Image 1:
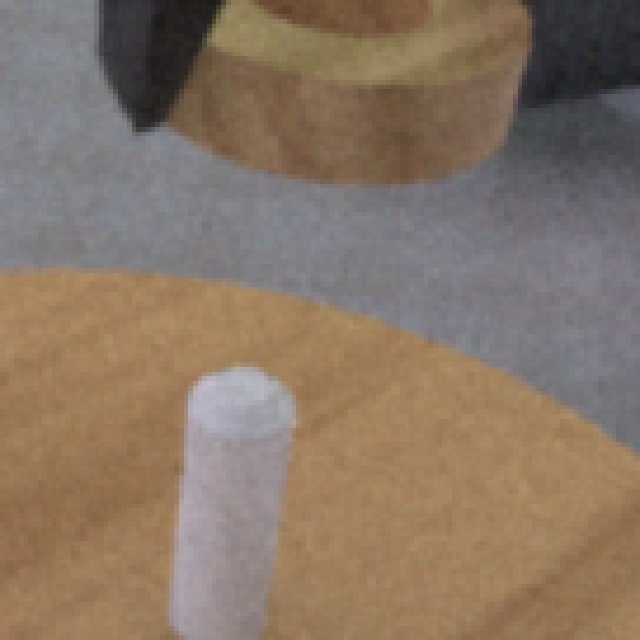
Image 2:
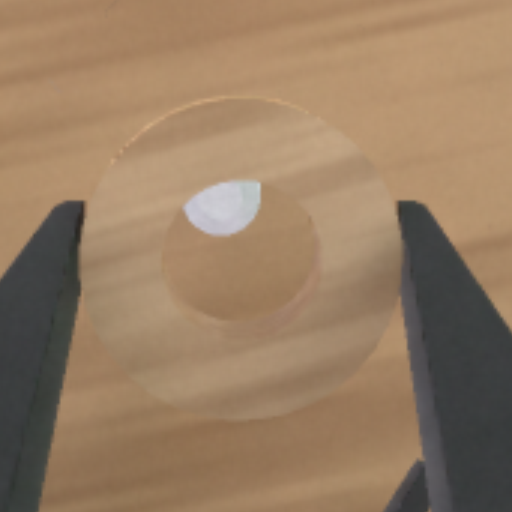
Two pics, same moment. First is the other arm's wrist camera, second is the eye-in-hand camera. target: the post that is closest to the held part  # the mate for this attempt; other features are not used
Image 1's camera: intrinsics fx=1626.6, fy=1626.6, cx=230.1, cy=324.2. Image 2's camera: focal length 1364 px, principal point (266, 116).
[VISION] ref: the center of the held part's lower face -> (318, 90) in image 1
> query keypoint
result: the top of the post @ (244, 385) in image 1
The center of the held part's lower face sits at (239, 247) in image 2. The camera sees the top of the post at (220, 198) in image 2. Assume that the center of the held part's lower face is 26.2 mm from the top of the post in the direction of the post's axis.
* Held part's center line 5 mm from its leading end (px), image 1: (330, 24)
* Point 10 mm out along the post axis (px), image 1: (256, 281)
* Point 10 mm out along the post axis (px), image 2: (216, 210)
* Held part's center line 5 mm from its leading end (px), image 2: (241, 256)
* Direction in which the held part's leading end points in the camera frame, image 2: [-0.06, -0.06, 1.00]
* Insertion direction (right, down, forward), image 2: [0.00, -0.06, 1.00]
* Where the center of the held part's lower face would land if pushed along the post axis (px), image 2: (244, 209)
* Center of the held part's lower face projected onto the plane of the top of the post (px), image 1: (279, 384)

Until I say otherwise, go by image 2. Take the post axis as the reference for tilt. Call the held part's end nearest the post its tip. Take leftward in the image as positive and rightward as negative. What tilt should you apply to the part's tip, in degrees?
-3°

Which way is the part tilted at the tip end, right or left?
Left

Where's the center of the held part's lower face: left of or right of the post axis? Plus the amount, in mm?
2.5 mm right

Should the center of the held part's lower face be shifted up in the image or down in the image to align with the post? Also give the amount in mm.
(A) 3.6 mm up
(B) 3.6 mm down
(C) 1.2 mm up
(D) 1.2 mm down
C

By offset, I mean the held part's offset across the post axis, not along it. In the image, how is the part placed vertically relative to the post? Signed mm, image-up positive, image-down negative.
-1.2 mm
